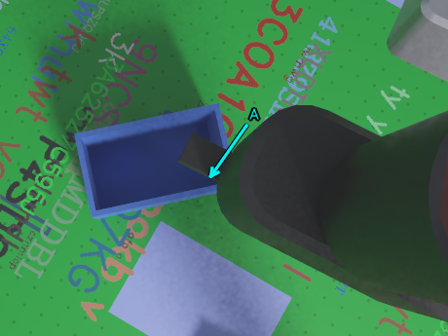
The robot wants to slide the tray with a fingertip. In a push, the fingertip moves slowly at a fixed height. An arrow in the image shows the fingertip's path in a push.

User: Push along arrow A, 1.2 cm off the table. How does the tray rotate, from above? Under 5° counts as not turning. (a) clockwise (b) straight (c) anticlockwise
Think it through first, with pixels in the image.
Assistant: The push goes from [246, 125] to [210, 176].
In the image, it goes mostly down.
The center of mass is at [154, 164].
The push's line passes right of the center of mass.
Pushing down, right of the center of mass, turns it clockwise.
Answer: a
